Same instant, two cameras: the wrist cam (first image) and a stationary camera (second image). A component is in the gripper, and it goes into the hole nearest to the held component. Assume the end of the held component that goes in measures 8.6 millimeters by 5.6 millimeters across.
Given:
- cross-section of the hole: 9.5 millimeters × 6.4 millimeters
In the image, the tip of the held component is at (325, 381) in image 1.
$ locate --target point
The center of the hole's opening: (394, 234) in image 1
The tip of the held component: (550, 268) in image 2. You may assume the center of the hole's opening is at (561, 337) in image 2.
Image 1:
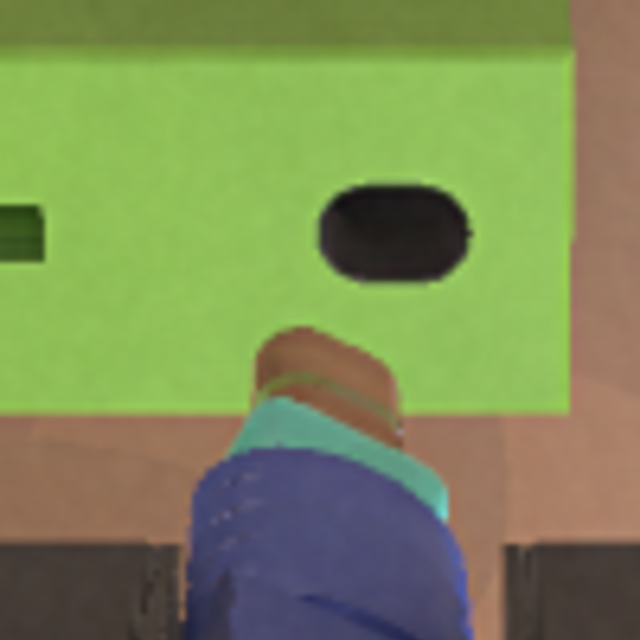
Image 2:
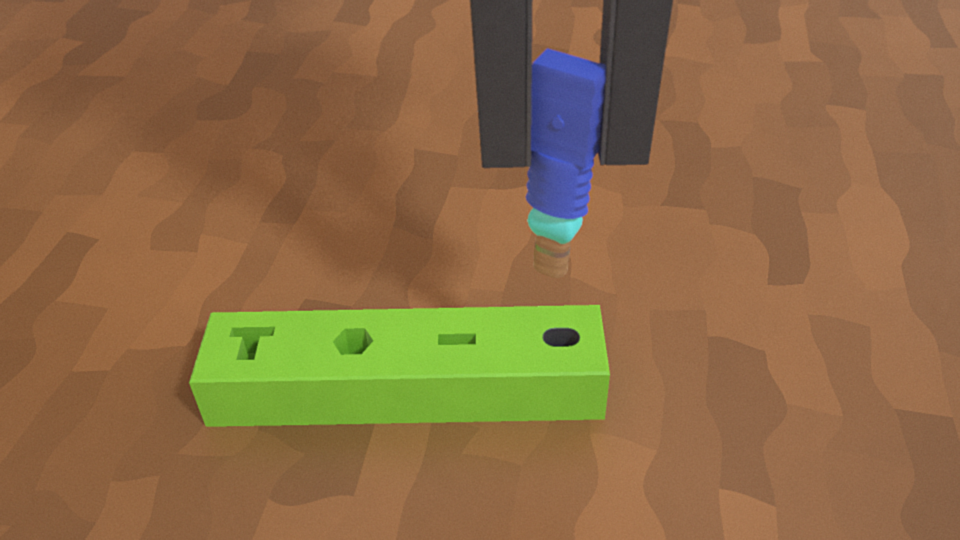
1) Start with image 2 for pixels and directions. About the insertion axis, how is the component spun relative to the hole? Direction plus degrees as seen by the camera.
CW 29°
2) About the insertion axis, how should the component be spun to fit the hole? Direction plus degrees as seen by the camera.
CCW 29°
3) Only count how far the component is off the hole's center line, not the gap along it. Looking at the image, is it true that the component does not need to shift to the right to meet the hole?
No
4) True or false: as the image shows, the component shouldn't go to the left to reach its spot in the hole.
True
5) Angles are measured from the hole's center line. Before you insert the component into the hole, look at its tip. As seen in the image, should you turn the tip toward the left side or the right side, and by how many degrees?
The right side, 2 degrees
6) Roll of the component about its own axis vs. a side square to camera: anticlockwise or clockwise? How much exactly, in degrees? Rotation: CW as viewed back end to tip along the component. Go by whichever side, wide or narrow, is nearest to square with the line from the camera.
22° clockwise
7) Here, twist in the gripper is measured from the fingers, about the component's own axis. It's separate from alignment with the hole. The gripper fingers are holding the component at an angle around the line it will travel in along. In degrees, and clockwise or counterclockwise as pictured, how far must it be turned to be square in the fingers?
29 degrees, counterclockwise
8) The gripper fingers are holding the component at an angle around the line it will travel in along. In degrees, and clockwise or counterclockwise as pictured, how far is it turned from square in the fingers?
29 degrees, clockwise
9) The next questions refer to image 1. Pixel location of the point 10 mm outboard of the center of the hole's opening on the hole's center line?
(392, 293)
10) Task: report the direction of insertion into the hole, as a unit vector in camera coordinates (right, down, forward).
[0.00, -0.37, 0.93]
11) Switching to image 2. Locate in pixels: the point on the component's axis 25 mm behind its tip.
(558, 186)
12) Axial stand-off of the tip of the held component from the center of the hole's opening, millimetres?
24 mm
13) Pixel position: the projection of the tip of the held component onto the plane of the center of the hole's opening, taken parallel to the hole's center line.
(547, 336)
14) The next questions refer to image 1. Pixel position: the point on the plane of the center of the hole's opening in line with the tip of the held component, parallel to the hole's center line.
(337, 229)
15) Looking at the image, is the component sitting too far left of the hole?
Yes
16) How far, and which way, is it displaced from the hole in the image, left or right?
4 mm left
